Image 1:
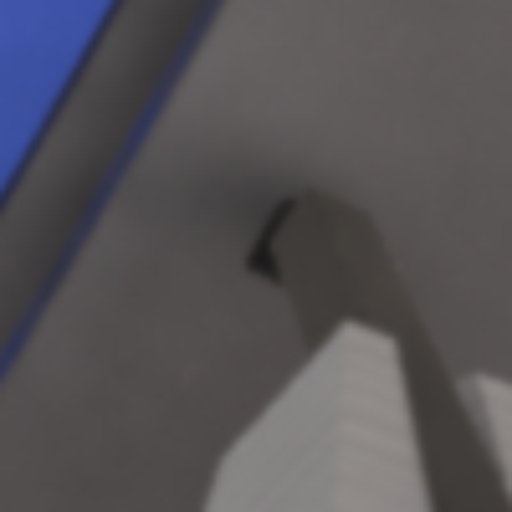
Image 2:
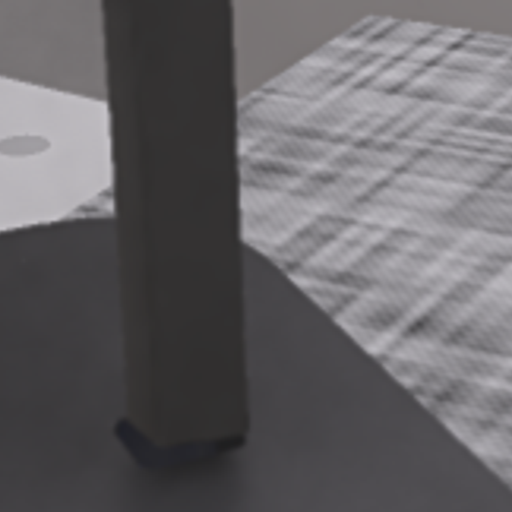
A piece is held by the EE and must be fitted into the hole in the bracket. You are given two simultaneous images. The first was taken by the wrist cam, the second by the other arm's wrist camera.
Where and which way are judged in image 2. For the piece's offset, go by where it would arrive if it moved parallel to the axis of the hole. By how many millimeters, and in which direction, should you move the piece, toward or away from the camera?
2.8 mm away from the camera
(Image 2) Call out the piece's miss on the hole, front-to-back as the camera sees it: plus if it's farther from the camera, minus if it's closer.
-2.8 mm
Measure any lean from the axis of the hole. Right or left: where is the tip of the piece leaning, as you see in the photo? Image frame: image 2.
left
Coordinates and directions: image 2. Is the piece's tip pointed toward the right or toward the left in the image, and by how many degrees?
Toward the left, 2°
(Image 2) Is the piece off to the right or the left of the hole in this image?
The right
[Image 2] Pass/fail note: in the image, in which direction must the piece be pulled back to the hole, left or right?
Left
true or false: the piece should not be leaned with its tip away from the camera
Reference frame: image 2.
false
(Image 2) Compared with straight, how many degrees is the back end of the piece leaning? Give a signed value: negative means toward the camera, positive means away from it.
+10°
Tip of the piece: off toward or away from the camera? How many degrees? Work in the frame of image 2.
Toward, 10°
